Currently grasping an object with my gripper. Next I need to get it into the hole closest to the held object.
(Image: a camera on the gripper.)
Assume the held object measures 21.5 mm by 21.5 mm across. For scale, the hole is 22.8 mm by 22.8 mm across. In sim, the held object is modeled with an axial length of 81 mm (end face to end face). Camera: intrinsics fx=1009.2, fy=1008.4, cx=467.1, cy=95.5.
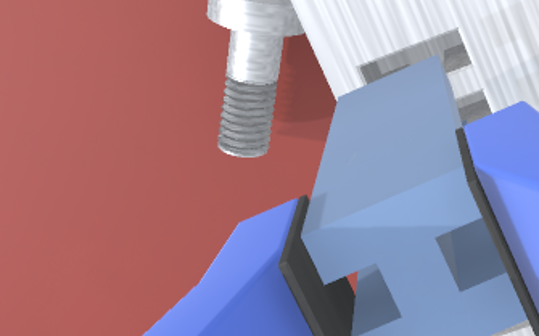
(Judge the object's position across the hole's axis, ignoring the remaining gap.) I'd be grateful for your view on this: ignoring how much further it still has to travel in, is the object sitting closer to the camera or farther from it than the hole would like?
farther

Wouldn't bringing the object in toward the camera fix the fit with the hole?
Yes

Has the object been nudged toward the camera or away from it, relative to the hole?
Away from it

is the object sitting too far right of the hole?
no

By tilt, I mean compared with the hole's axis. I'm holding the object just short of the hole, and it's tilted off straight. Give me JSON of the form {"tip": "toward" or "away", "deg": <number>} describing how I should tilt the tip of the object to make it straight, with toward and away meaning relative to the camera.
{"tip": "toward", "deg": 7}

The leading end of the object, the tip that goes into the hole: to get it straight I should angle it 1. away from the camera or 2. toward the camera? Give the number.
2

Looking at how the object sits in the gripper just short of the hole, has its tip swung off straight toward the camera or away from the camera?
Its tip has swung 7° away from the camera.

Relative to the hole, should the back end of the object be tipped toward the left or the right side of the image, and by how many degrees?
Toward the left side, 3 degrees
